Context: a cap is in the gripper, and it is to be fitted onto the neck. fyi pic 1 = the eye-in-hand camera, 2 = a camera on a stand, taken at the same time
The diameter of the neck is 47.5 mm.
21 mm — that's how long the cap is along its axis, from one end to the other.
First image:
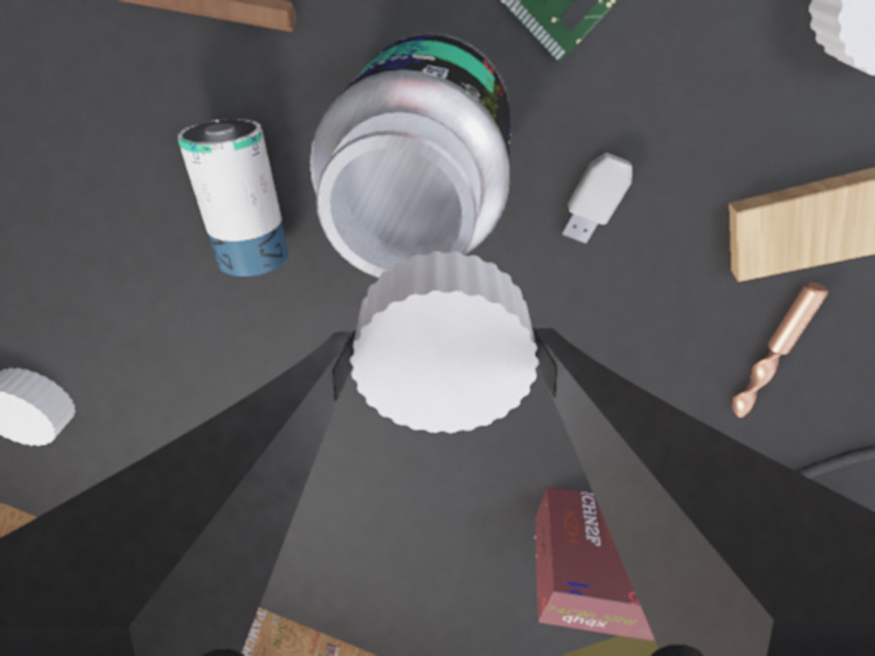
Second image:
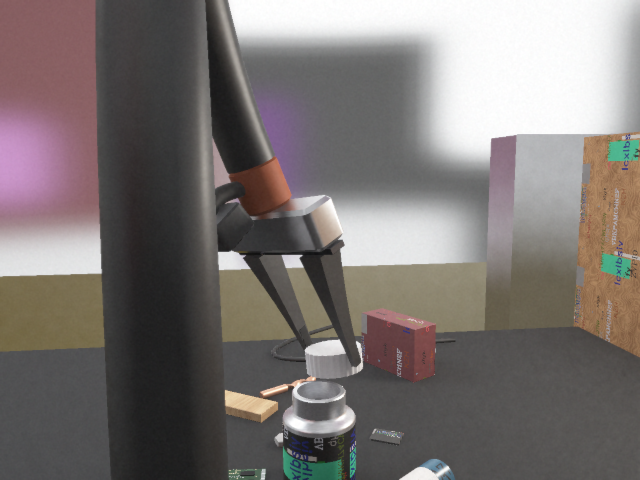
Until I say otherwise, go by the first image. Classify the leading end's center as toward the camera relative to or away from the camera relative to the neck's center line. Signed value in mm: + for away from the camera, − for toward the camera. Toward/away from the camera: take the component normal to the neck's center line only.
30.5
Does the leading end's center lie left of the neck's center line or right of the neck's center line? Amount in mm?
Right, 22.5 mm
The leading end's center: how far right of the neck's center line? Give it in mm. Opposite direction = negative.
22.5
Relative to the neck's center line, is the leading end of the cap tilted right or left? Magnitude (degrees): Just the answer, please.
Left, 6.0°
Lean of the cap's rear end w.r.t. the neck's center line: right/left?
Right
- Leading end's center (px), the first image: [443, 325]
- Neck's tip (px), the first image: [395, 214]
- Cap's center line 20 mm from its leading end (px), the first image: [444, 366]
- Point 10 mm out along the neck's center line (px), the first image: [389, 230]
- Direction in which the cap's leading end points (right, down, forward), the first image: [0.00, -0.60, 0.80]
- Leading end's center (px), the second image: [335, 369]
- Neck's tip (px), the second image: [318, 390]
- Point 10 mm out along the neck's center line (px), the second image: [318, 379]
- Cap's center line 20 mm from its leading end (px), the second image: [332, 348]
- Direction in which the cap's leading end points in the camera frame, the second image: [0.10, 0.99, 0.07]
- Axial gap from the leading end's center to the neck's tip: 6.0 mm
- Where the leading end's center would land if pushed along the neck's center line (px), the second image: [335, 375]
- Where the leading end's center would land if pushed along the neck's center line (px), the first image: [445, 314]
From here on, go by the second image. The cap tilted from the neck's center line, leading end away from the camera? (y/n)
No
